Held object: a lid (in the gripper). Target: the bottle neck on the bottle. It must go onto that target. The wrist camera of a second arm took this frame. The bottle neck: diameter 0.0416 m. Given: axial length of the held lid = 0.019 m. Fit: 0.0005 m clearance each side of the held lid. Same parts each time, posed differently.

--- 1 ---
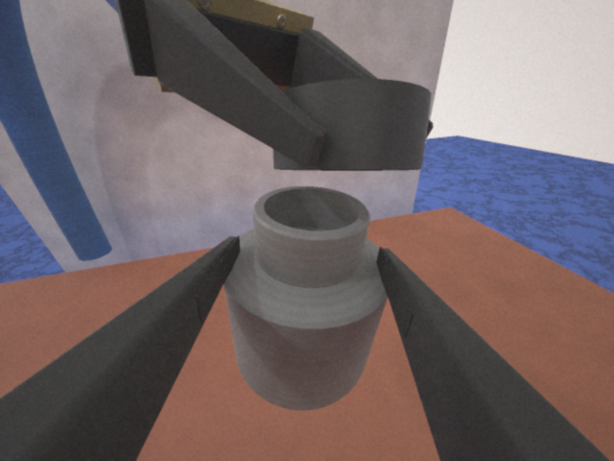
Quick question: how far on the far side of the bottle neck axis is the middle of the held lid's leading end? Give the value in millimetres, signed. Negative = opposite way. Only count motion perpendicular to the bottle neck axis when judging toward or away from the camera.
+2.3

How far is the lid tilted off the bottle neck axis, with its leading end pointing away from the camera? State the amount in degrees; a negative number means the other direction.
-14.8

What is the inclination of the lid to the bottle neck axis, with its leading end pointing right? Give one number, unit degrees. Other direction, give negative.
+5.1

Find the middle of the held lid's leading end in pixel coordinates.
(344, 168)

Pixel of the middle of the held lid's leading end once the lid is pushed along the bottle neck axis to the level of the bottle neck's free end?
(339, 206)

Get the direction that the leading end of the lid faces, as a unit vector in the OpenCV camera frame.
[0.00, 0.96, 0.27]

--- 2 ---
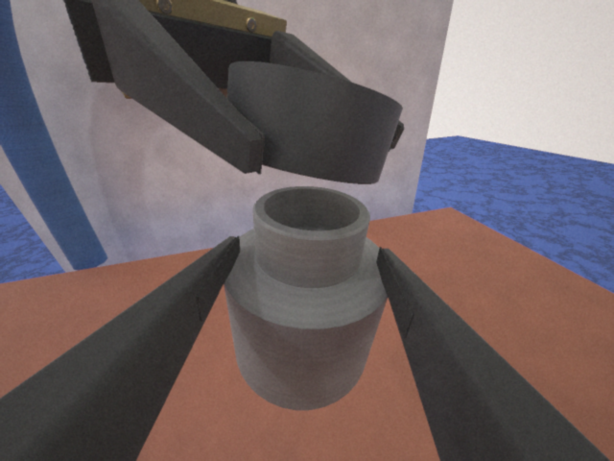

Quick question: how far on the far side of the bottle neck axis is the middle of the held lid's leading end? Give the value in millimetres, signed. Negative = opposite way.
-3.3

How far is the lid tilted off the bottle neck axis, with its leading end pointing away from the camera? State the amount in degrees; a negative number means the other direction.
-8.2

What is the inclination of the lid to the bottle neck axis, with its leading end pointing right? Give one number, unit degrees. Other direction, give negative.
-8.6

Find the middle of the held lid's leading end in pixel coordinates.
(303, 162)

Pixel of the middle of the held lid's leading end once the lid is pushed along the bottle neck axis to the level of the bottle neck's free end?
(300, 209)

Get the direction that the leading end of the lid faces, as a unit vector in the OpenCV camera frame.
[-0.21, 0.90, 0.38]

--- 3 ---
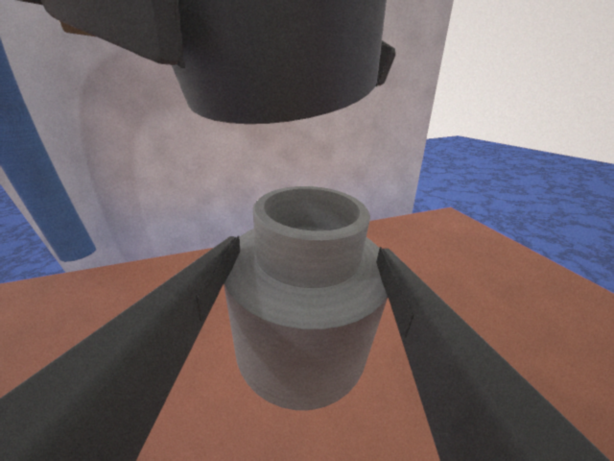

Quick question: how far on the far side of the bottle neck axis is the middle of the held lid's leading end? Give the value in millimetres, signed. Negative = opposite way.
-5.6

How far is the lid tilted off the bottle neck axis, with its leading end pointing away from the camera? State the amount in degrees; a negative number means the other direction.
+15.9

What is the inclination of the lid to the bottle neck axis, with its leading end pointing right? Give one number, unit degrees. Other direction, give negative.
+8.1

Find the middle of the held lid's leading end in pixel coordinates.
(282, 85)

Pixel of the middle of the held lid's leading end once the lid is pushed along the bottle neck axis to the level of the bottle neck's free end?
(281, 211)

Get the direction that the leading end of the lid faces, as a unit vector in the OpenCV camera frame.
[0.08, 0.68, 0.73]

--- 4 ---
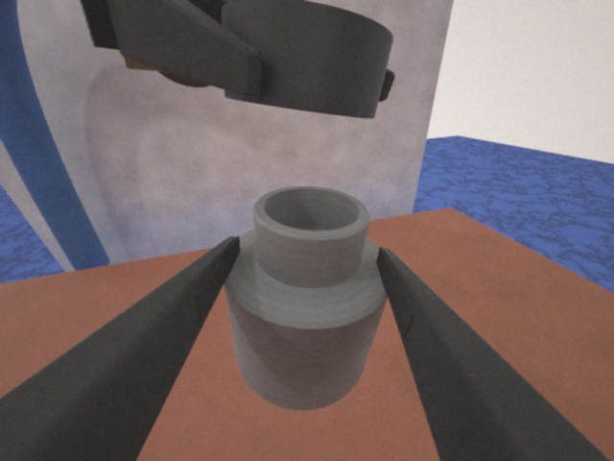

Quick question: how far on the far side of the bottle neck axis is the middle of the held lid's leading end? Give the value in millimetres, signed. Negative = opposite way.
+8.9

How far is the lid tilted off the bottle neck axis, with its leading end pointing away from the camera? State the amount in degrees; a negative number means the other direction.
-2.2

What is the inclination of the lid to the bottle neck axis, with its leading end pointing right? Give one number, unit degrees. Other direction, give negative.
-3.9

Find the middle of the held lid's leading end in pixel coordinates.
(301, 107)

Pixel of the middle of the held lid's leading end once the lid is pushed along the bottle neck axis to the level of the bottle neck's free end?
(297, 195)

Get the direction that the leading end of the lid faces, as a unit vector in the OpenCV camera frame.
[-0.13, 0.87, 0.48]

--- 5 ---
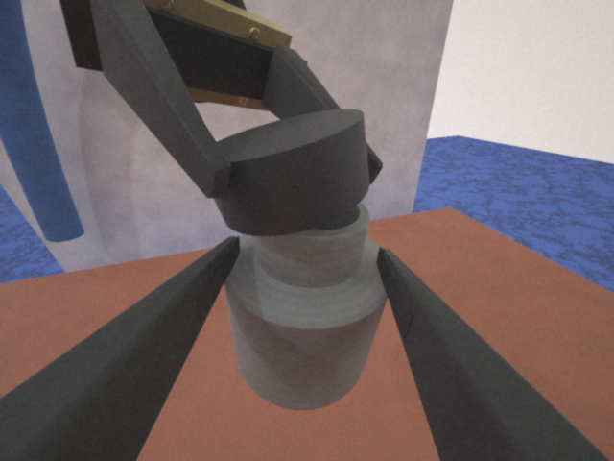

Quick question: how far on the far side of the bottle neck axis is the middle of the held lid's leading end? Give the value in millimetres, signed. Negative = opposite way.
-5.4

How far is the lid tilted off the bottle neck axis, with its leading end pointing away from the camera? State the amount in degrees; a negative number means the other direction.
+2.6

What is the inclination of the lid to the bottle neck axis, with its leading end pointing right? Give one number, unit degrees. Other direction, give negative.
+16.0

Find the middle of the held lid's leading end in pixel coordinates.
(294, 193)

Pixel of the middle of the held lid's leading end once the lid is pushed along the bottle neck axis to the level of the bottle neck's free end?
(294, 212)

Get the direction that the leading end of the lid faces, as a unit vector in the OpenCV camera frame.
[0.22, 0.81, 0.54]

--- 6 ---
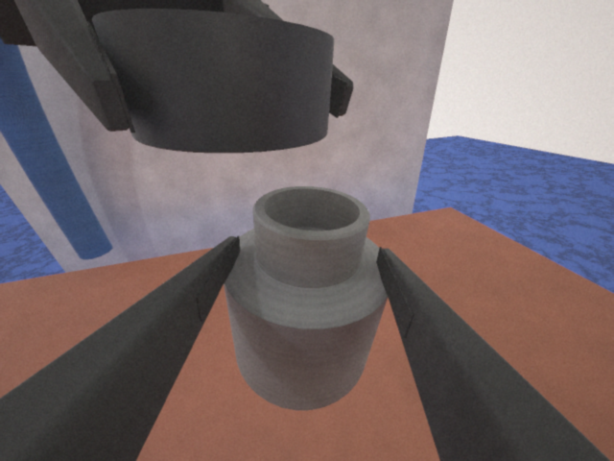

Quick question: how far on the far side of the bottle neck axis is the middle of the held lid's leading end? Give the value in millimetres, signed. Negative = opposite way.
-7.8

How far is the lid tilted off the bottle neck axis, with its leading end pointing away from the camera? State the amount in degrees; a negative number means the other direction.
+1.2

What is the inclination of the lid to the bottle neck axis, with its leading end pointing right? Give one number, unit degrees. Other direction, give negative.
+1.7

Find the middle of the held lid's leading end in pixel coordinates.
(238, 130)

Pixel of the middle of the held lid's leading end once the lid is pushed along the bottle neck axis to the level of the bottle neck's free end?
(245, 215)

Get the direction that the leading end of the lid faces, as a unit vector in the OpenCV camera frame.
[-0.03, 0.84, 0.54]

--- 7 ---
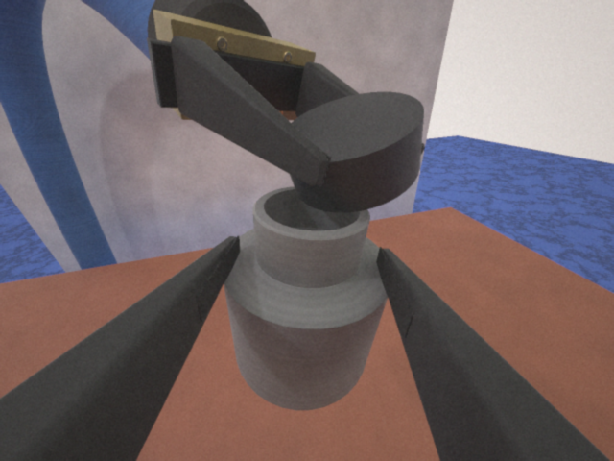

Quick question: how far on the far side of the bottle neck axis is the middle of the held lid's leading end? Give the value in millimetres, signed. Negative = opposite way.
+15.2

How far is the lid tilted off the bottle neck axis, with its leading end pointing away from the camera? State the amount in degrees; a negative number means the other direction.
+17.5

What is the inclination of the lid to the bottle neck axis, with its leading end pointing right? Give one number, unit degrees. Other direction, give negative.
+16.6

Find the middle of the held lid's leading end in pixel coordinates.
(352, 171)

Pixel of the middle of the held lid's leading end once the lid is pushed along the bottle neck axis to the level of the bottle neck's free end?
(349, 194)

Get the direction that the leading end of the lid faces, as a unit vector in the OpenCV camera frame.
[0.27, 0.67, 0.69]

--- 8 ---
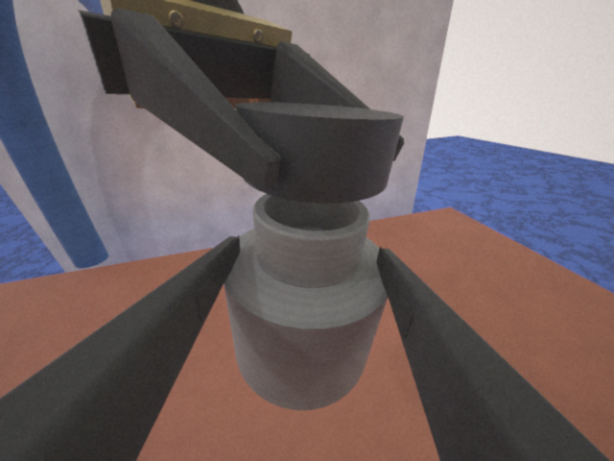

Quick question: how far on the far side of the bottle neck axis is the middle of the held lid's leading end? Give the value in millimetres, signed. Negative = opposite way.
0.0

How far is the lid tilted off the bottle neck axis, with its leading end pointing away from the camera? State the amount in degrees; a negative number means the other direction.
0.0

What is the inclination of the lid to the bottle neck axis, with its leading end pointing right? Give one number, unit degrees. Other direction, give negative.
0.0

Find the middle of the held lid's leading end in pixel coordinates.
(314, 174)

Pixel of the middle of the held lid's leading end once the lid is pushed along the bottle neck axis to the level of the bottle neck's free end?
(311, 206)

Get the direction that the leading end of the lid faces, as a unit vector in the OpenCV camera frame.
[-0.06, 0.86, 0.52]
